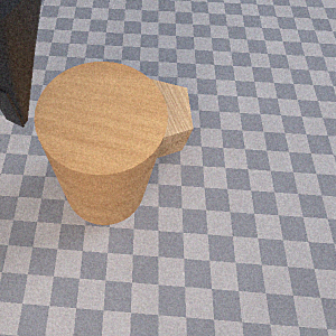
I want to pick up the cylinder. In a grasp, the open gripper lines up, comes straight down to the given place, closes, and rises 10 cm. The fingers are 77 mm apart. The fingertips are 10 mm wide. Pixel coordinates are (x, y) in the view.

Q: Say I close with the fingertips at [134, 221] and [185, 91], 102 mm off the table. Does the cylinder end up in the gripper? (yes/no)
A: no
